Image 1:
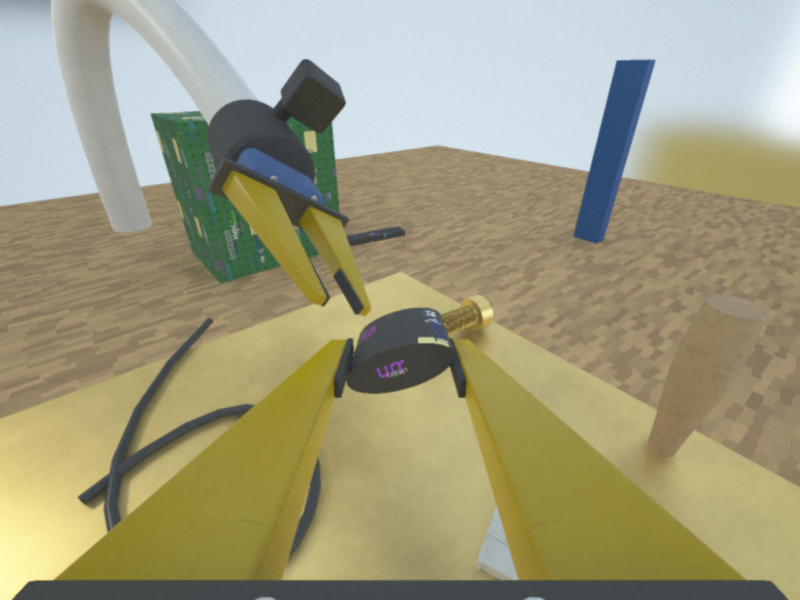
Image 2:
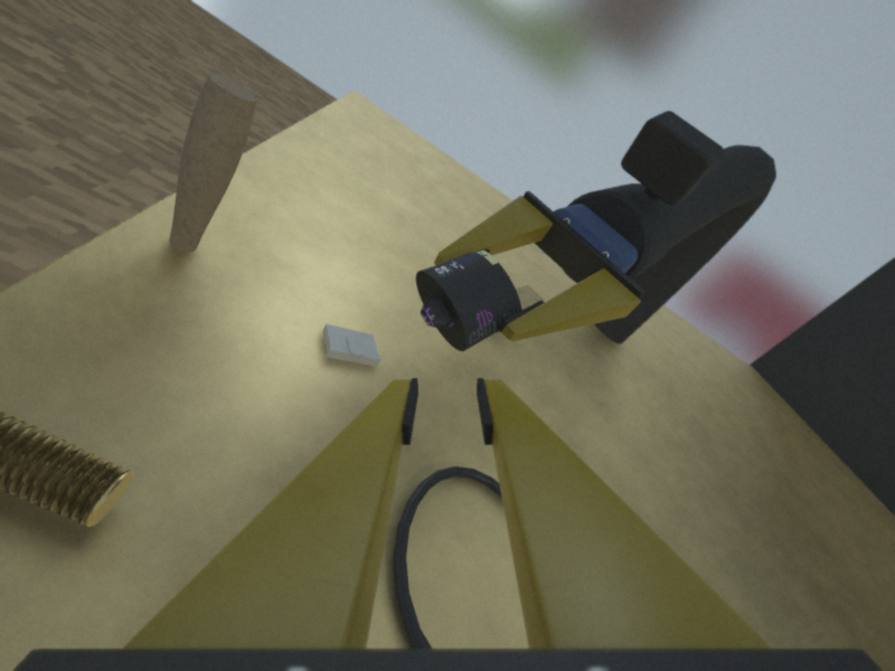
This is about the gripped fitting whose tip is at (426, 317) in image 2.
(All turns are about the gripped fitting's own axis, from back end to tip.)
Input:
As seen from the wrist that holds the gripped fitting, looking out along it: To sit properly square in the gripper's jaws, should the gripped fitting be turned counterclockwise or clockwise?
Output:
Clockwise

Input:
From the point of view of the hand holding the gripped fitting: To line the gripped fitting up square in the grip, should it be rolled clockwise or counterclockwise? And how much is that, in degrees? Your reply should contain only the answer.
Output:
Clockwise, 17°

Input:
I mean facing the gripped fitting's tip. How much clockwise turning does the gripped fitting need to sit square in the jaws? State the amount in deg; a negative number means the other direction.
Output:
-17
